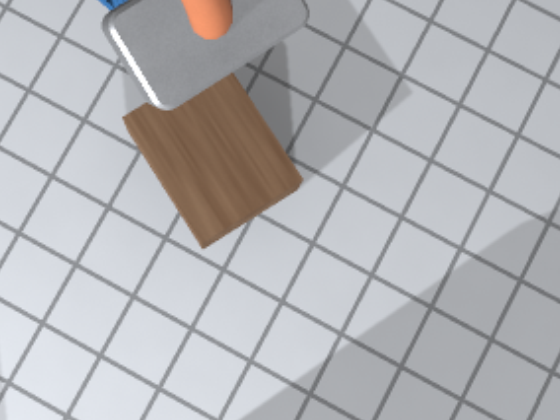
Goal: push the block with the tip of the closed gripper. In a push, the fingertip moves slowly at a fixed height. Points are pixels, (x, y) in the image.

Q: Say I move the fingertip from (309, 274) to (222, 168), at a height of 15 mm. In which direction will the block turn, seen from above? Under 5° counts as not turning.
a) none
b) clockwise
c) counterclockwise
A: a

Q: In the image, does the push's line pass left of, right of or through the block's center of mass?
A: Through it

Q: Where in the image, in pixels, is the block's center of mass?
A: (212, 154)
